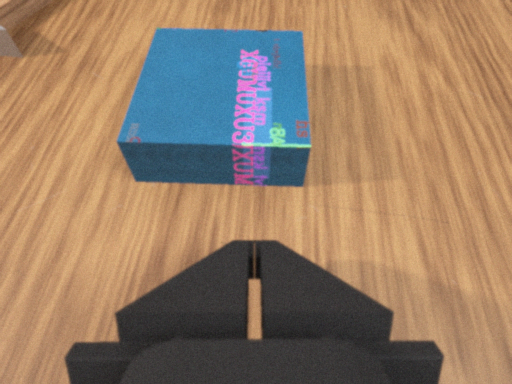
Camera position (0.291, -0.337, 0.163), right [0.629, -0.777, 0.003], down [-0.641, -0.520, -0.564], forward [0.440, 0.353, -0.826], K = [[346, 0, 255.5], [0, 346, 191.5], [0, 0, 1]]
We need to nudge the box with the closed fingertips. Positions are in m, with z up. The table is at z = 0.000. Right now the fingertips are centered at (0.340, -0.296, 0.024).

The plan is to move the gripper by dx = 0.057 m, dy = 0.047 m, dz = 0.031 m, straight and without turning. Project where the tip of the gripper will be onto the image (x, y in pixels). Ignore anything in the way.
(252, 83)

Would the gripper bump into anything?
No.

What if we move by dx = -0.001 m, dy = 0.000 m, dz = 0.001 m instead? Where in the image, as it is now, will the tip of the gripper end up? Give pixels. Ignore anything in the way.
(253, 250)

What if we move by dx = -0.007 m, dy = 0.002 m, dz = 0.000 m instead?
(240, 261)

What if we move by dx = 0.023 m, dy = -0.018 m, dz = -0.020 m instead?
(312, 256)

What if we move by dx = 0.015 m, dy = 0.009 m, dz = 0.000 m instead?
(260, 216)

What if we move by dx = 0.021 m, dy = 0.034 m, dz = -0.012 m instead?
(229, 193)

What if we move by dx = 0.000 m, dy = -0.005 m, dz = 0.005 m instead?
(264, 253)
